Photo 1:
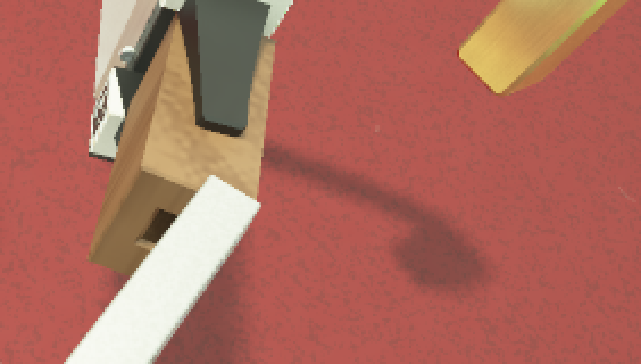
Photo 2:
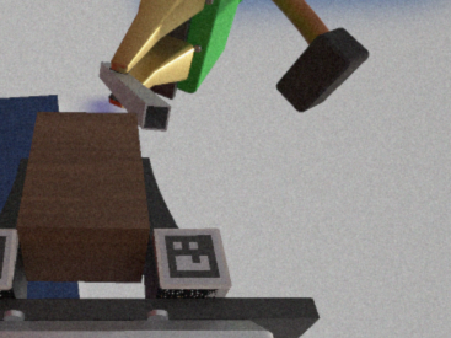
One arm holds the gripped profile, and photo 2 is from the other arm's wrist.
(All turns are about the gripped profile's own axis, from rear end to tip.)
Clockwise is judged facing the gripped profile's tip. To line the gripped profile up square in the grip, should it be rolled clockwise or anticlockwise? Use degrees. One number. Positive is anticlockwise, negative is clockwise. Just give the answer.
10.9
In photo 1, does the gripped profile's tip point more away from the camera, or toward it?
away
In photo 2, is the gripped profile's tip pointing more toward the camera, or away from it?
toward
